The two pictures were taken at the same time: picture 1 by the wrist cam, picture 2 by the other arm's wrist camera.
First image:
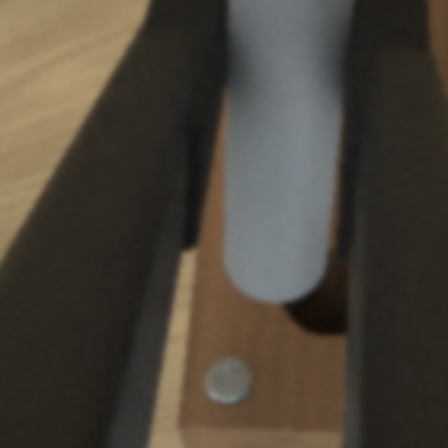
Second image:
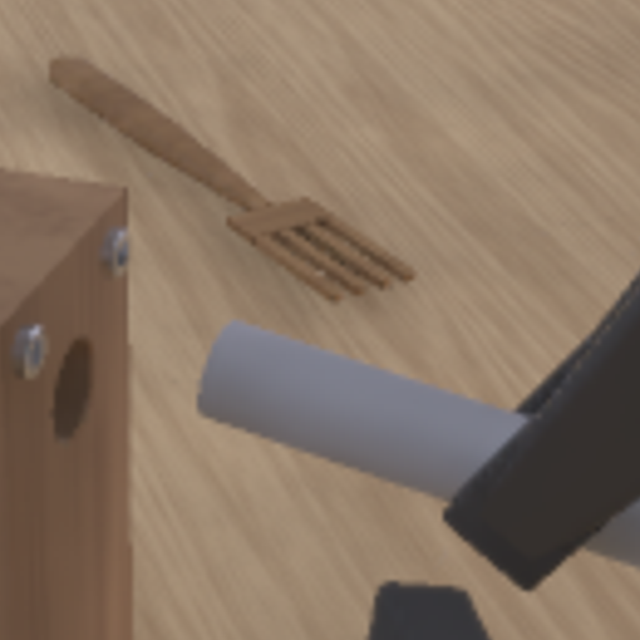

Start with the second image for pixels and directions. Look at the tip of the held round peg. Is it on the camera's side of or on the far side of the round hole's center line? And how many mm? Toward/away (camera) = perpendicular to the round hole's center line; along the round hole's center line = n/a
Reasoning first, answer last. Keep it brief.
The second image: tip at [219, 368], round hole at [74, 391]
The first image: tip at [275, 257], round hole at [330, 289]
Let g be the gap along the axis, d the offset away from the second image's camera, and s the offset downward in the second image
s ≈ -5.4 mm
In the second image it looks 15.5 mm out along the axis: 0.94 g + 0.35 d = 15.5
In the first image it looks -5.9 mm across the axis (right is positive): -0.78 d + 0.63 s = -5.9
Solving: g = 15.3 mm, d = 3.2 mm
So: 3.2 mm to the far side
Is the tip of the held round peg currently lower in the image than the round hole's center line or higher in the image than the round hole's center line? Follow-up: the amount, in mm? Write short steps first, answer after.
Tip at [219, 368], round hole at [74, 391]
Gap along the axis ≈ 15.3 mm
Pushed straight in, it lands at [93, 345]
Its miss has a component of 47.7 px up in the image
Scale that way ≈ 8.85 px/mm
Offset = 47.7 / 8.85 = 5.4 mm
So: 5.4 mm higher
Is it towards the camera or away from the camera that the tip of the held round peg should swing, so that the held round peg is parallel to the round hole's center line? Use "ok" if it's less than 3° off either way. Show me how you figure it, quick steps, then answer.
If it were straight, the held round peg would be seen about 73° from end-on
It's seen about 73° from end-on
Its back end leans 73 - 73 = 0°
So: ok
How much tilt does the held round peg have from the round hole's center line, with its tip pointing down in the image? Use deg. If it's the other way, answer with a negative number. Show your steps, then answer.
Tip at [219, 368]
30 mm back along its center line: [472, 454]
If it were straight, that would be at [482, 416]
The difference has a component of 39.4 px down in the image
At about 9.38 px/mm, that's 39.4 / 9.38 = 4.2 mm
Its back end leans asin(4.2 / 30) = 8° that way, so its tip points up in the image
So: -8
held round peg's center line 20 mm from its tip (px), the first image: [281, 157]
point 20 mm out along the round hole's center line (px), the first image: [325, 217]
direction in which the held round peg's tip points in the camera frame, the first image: [-0.11, 0.60, 0.79]
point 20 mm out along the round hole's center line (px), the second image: [241, 422]
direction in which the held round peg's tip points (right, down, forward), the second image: [-0.88, -0.35, 0.32]
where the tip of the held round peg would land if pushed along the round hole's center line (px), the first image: [282, 310]
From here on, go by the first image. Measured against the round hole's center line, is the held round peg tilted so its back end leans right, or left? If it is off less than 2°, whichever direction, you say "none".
right
